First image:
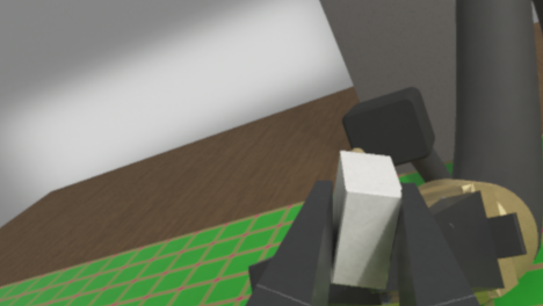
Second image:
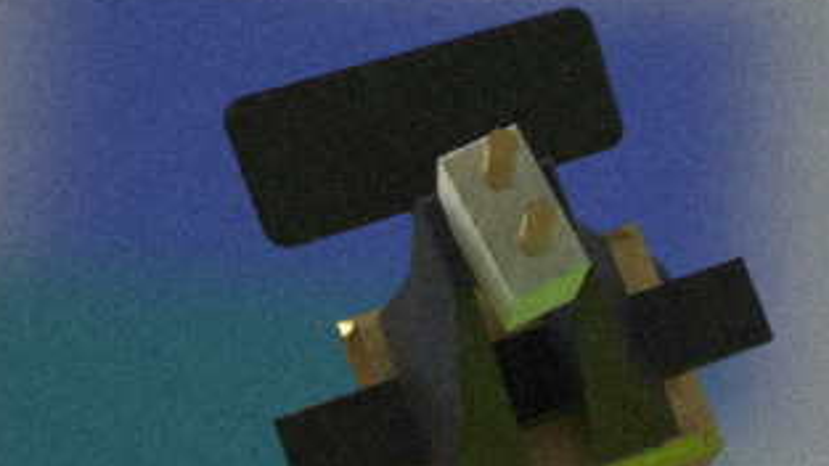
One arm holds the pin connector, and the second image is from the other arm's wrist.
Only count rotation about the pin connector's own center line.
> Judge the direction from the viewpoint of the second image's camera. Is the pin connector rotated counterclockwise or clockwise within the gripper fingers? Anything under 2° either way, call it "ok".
counterclockwise

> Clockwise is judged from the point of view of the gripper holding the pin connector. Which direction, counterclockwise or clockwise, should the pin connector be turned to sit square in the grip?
counterclockwise

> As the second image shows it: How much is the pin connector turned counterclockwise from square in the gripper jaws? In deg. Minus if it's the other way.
+8.0

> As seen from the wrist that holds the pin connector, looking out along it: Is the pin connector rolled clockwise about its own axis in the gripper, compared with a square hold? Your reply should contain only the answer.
yes
